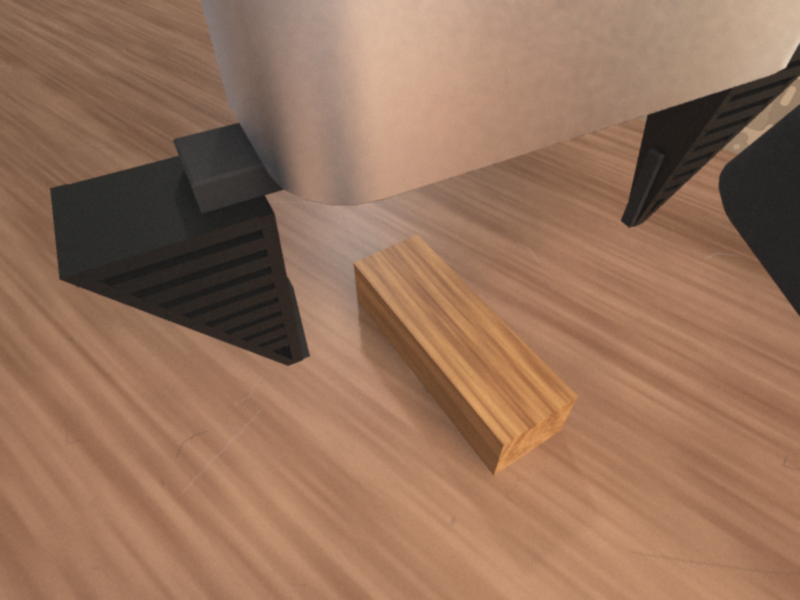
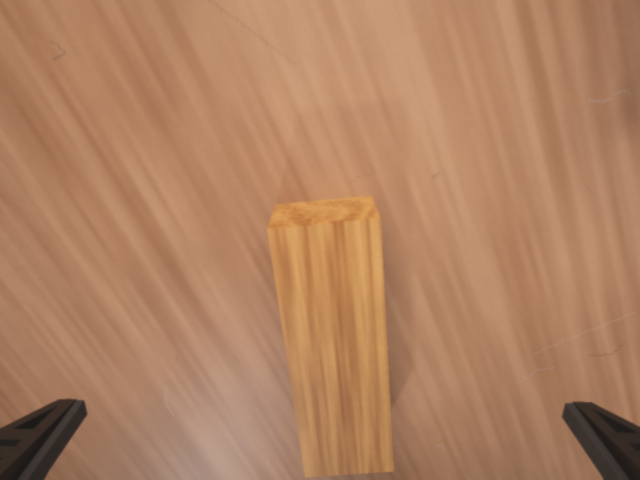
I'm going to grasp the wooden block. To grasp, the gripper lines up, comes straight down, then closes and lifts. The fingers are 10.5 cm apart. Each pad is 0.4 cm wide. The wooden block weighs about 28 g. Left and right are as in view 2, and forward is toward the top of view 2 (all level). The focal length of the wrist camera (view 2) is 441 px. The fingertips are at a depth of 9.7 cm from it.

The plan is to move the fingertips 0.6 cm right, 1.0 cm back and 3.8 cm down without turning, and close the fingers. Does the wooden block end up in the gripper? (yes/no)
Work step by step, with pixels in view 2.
Open fingertips: [174, 343] and [515, 344]
Their height above the table: 0.6 cm
Way in: clear.
The fingers overlap it by 1.4 cm from their tips.
Width at the pads: 2.7 cm
Once gripped, the pads press on it about 5° from head-on.
Weight: about 28 g
Center of mass: [336, 342], 0.3 cm horizontally from the middle of where it's gripped
The pads can hold that.
Answer: yes

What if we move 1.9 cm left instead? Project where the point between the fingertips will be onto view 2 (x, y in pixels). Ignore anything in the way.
[237, 407]

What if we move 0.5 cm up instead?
[323, 424]
